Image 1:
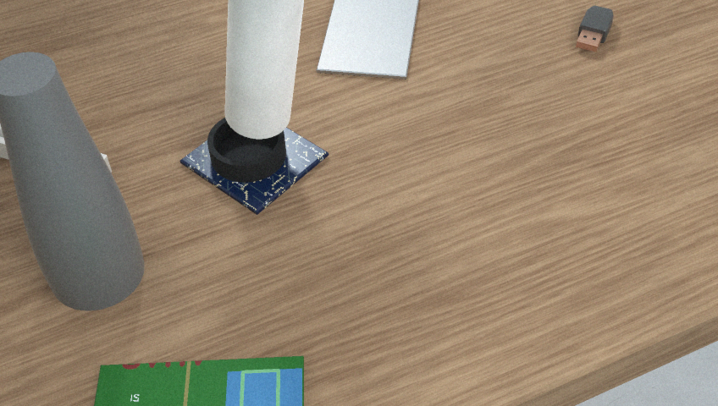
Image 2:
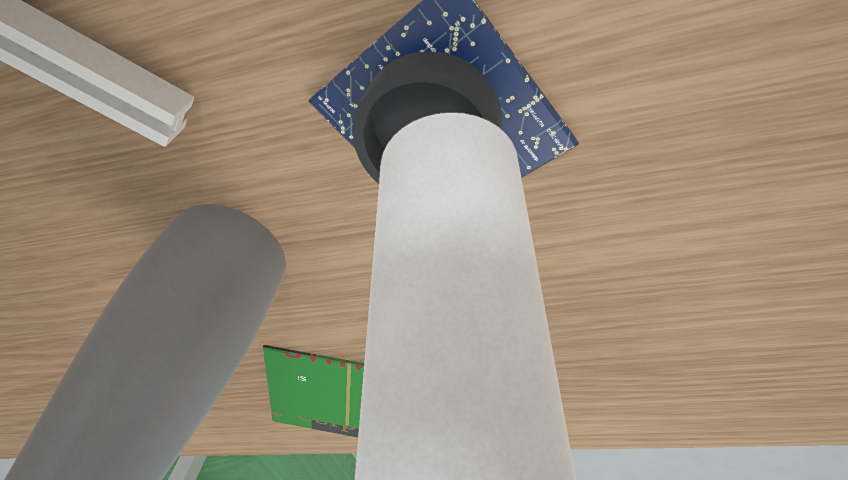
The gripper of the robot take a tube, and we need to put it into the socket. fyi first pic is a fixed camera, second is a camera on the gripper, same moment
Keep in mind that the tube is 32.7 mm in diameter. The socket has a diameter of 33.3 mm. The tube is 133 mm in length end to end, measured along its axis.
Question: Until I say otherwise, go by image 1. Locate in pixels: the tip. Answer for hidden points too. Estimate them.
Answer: (257, 113)

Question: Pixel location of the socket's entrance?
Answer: (245, 137)

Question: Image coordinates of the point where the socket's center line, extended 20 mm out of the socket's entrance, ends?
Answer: (241, 109)

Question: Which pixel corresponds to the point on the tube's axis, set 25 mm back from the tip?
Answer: (260, 79)

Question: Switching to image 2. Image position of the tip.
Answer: (449, 170)

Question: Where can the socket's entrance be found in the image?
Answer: (425, 142)

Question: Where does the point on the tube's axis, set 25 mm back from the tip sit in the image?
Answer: (452, 249)

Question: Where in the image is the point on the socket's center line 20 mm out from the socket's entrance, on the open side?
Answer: (413, 185)

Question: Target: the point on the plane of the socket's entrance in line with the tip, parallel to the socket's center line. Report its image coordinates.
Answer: (455, 140)

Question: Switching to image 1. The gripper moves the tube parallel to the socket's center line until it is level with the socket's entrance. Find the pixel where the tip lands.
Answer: (260, 134)

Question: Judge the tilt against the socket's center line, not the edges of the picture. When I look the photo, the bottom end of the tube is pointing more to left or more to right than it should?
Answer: left

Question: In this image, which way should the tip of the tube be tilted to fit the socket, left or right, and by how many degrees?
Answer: Right, 8 degrees

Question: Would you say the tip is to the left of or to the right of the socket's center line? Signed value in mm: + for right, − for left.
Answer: +7.7

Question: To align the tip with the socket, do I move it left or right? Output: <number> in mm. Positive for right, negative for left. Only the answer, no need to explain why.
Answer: -7.7

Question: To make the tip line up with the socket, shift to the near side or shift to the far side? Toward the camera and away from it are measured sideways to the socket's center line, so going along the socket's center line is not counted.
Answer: Near side

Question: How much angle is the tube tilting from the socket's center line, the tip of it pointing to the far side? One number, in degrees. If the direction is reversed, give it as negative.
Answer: +8

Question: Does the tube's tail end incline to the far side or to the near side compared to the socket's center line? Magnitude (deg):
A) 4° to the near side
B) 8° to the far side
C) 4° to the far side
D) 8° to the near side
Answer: D
